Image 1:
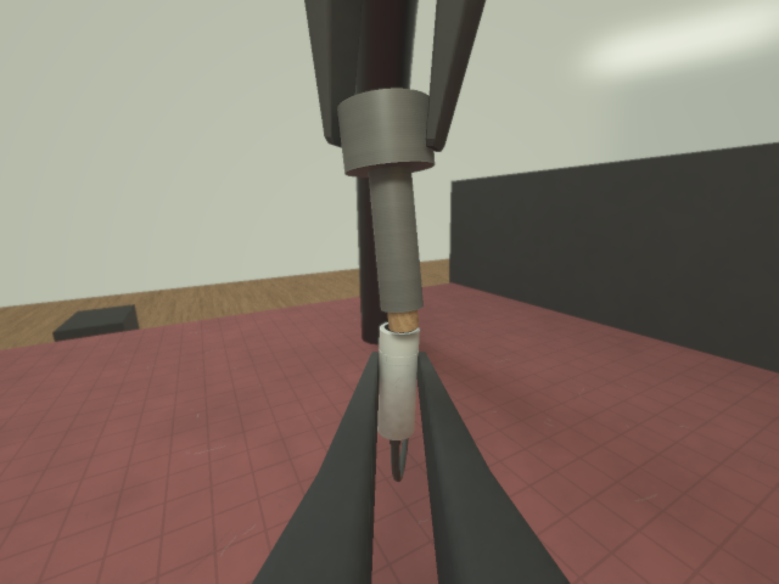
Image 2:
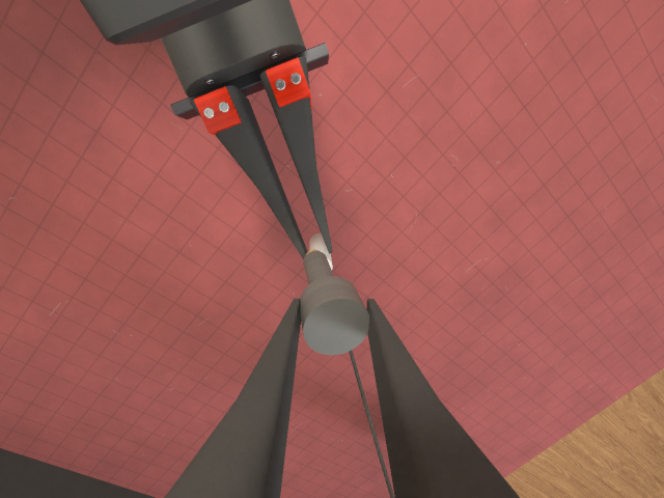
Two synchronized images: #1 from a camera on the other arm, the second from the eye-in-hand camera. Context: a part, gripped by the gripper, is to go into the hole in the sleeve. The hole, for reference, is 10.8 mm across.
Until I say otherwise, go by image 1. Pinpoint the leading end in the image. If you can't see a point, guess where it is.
[404, 327]
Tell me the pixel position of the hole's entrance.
[399, 327]
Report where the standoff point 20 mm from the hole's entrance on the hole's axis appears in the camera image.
[402, 270]
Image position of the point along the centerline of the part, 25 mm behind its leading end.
[396, 248]
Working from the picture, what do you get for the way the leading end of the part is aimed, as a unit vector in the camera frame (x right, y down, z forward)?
[0.09, 0.98, 0.20]
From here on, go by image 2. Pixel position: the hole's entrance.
[320, 267]
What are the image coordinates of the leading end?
[313, 256]
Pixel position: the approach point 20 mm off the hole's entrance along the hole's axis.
[321, 284]
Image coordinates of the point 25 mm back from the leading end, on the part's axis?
[320, 277]
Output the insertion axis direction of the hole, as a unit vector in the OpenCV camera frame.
[-0.06, -0.40, 0.92]
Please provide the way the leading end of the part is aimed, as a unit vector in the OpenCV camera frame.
[-0.19, -0.39, 0.90]
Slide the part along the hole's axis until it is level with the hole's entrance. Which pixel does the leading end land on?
[313, 254]
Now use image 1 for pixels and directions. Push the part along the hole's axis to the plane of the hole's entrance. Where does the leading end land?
[403, 338]
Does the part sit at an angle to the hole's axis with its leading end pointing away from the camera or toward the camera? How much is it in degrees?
2° toward
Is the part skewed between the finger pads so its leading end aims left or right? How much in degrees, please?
10° right
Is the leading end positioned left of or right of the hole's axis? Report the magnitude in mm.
1 mm right
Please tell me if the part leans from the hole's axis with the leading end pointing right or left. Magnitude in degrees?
7° right
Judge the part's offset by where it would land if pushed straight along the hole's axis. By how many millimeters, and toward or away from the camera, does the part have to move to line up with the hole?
10 mm away from the camera.
